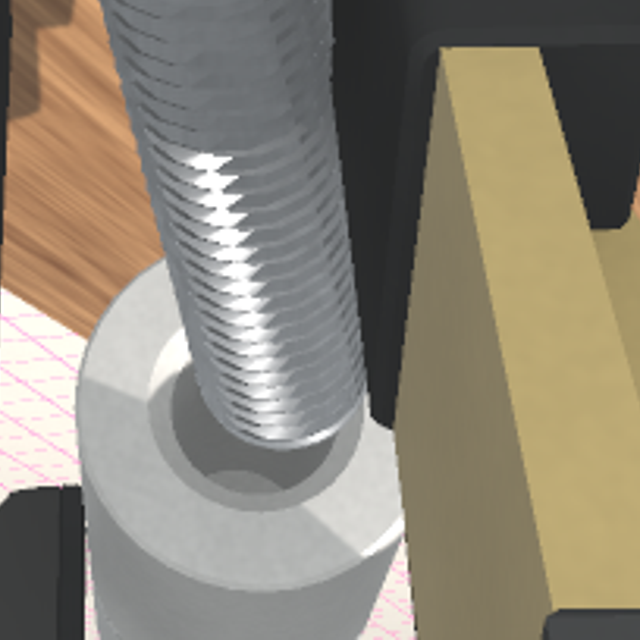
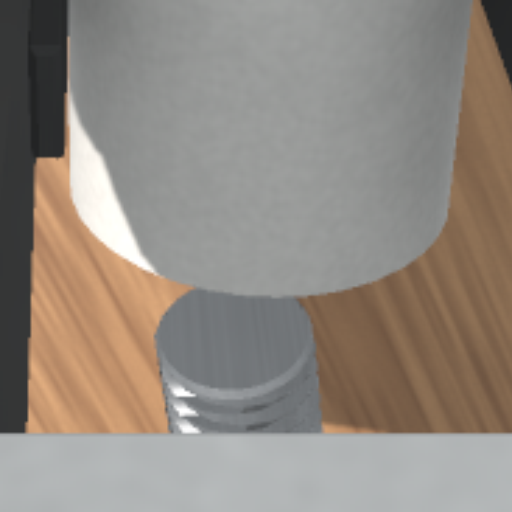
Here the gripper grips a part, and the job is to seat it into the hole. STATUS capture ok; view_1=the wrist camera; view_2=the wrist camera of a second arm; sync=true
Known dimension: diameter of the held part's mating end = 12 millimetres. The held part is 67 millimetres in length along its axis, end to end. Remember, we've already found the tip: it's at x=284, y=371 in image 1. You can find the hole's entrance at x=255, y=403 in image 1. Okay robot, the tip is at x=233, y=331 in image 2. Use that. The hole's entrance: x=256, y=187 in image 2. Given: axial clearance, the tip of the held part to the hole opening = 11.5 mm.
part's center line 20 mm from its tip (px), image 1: x=256, y=218
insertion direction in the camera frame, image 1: [0.01, 0.53, 0.85]
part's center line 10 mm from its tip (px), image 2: x=244, y=422
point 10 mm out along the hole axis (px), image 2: x=251, y=302
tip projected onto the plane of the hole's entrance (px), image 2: x=239, y=198
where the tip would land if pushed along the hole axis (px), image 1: x=275, y=423

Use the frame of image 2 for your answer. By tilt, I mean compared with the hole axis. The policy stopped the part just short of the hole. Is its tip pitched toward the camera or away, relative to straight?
Its tip is pitched toward the camera.

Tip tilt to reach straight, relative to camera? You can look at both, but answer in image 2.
9° away from the camera.

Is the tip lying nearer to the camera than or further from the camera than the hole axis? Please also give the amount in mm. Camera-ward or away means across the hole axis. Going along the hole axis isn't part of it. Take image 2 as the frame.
1.7 mm nearer

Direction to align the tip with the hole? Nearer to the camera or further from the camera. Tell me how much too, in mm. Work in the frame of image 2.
1.7 mm further

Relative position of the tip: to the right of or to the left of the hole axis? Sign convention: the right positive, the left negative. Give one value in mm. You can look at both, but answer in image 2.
-1.2

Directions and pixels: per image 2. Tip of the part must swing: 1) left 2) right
2

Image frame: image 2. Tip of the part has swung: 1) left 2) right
1

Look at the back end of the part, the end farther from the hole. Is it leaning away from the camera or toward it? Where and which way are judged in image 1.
Away

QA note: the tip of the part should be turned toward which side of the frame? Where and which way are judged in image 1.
Left

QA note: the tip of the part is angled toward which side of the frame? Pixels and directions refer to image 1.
Right
